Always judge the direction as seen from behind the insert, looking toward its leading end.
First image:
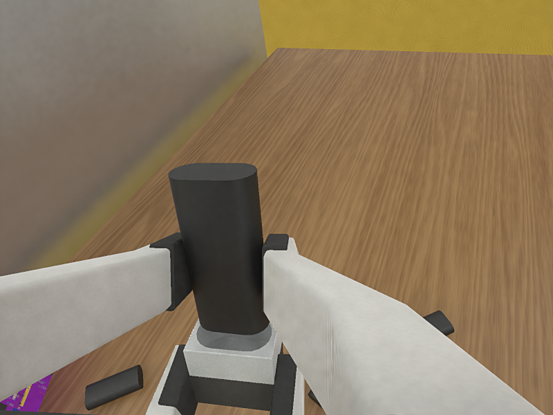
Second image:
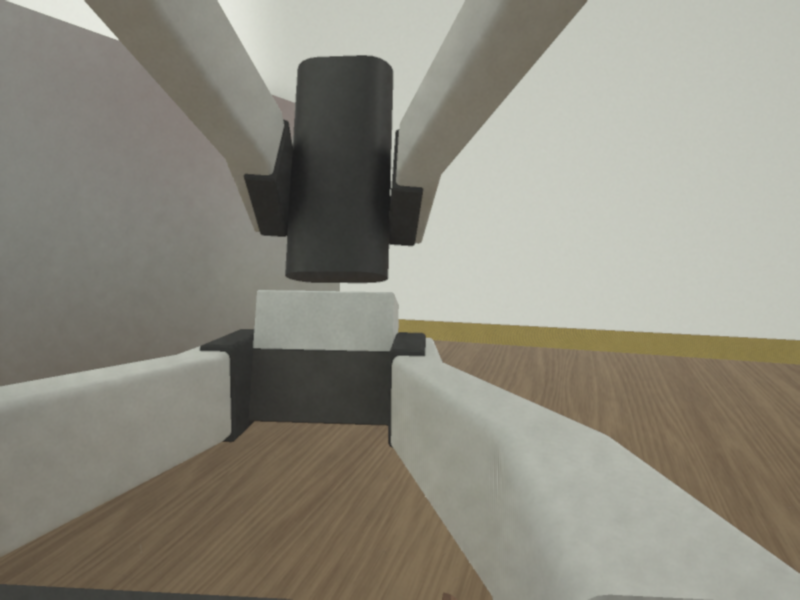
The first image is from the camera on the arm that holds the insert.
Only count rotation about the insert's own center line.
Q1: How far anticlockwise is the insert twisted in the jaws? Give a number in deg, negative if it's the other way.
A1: -7.4
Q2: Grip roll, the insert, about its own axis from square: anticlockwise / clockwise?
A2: clockwise
